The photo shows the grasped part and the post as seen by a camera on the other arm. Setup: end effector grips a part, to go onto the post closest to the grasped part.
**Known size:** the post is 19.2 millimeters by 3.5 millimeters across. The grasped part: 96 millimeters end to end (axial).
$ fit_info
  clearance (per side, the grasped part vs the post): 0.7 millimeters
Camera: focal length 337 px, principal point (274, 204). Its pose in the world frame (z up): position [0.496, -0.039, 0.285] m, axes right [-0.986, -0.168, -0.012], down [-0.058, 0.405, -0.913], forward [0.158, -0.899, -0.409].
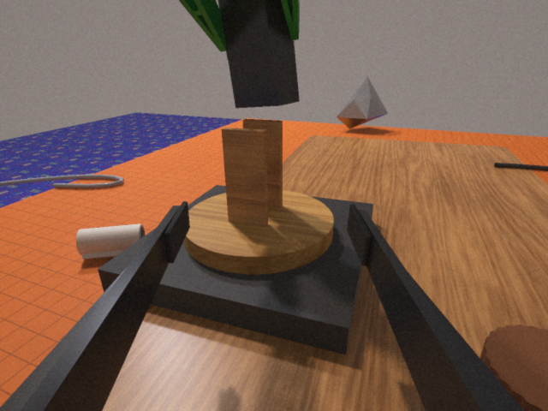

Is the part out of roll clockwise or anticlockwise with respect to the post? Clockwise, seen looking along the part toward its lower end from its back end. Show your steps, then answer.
Across its lower end, its midline runs from (245, 106) to (290, 103)
Matched to the post, that would run from (238, 107) to (296, 102)
So it's rolled about 22° clockwise
Answer: clockwise
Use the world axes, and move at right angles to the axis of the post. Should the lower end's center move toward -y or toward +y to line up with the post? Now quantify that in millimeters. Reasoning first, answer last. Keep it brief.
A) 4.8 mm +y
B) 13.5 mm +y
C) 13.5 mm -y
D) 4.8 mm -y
Move to the right ≈ -2.2 mm, along [-0.98, -0.20, 0.00]
Move further from the camera ≈ -4.4 mm, along [0.20, -0.98, 0.00]
y: -2.2 × -0.2 + -4.4 × -0.98 = 4.8 mm
Answer: A
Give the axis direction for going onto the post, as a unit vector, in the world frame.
[0.00, 0.00, -1.00]
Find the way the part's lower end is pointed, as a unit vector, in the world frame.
[-0.12, 0.04, -0.99]
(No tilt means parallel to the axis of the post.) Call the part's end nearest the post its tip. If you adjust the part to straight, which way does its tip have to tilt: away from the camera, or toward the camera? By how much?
Away from the camera, 4 degrees
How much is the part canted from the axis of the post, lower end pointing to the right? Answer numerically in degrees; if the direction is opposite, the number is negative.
6
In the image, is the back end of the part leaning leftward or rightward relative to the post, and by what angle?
Leftward, 6°
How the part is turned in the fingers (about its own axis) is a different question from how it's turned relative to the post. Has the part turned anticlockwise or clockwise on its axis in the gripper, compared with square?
clockwise
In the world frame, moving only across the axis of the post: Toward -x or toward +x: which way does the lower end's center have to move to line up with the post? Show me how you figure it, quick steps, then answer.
Move to the right ≈ -2.2 mm, along [-0.98, -0.20, 0.00]
Move further from the camera ≈ -4.4 mm, along [0.20, -0.98, 0.00]
x: -2.2 × -0.98 + -4.4 × 0.2 = 1.3 mm
Answer: +x
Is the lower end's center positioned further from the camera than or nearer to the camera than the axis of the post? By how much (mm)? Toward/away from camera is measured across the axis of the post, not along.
Hard to tell from this view: somewhere between 6.0 mm nearer and 6.0 mm further. I'd look again from closer, or from another side.
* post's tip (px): (262, 120)
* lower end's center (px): (266, 105)
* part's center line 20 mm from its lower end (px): (261, 60)
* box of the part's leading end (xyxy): [234, 101, 300, 108]
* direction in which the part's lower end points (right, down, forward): [0.12, 0.93, 0.35]
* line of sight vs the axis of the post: 80°
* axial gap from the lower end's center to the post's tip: 6.5 mm
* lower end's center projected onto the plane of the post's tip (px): (266, 118)
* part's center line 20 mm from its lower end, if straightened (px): (265, 60)
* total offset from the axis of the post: 5.0 mm
